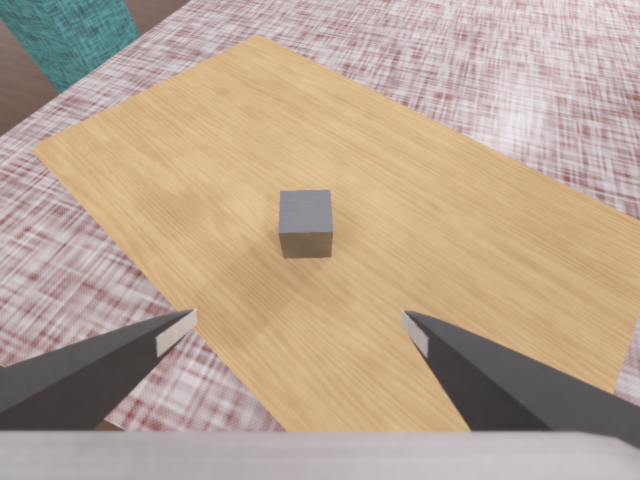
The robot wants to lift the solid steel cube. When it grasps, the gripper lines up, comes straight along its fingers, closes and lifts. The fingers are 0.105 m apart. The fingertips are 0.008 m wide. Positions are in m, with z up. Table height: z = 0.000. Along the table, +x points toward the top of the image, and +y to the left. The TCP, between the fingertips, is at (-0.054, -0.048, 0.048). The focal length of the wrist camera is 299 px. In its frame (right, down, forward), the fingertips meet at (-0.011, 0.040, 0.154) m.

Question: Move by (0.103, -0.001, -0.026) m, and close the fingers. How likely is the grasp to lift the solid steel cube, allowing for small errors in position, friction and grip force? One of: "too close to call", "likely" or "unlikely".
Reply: likely

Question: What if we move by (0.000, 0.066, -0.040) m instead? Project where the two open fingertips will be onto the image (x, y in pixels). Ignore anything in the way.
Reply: (113, 335) and (281, 336)

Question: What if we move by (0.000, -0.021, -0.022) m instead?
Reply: (246, 328) and (428, 329)

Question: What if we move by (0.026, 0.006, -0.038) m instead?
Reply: (216, 295) and (373, 295)
